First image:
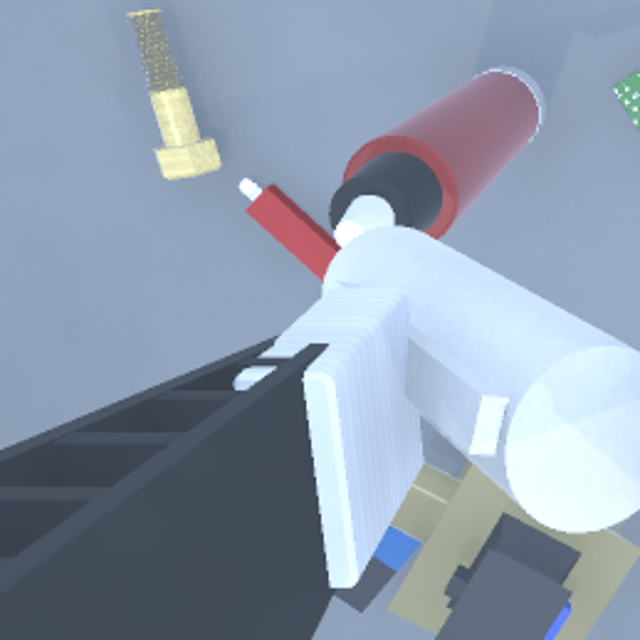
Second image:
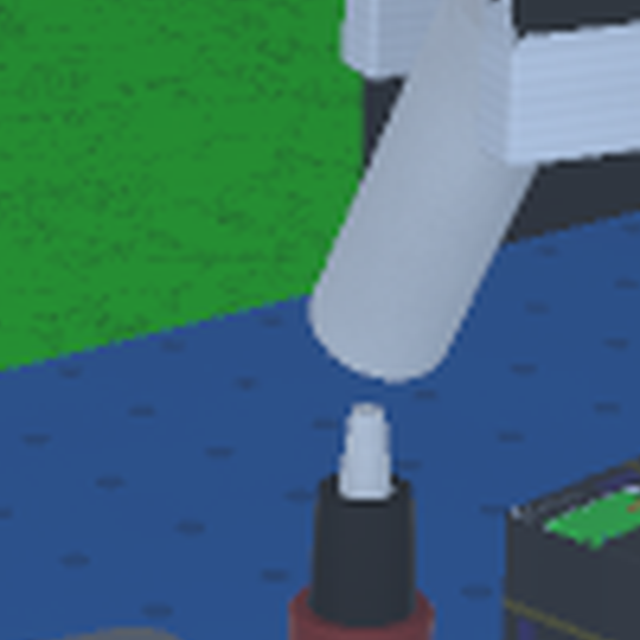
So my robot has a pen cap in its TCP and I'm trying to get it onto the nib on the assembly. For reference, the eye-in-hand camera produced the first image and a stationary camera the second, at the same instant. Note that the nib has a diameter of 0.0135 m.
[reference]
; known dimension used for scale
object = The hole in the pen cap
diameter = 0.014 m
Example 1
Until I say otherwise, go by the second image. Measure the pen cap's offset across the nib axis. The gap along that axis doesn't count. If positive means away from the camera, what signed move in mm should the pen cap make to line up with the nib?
+10 mm

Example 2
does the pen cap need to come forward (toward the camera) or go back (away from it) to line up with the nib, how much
back, 10 mm

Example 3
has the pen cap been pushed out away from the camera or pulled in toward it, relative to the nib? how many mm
pulled in toward the camera, 10 mm

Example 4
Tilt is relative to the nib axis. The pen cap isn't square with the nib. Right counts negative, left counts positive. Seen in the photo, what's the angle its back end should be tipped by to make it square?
15°

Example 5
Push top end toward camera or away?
away

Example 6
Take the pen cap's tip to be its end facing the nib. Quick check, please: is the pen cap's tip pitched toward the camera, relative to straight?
No

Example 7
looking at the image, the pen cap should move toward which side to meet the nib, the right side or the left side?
the left side

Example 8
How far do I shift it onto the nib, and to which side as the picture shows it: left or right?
1 mm to the left

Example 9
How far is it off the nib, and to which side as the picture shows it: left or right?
1 mm to the right
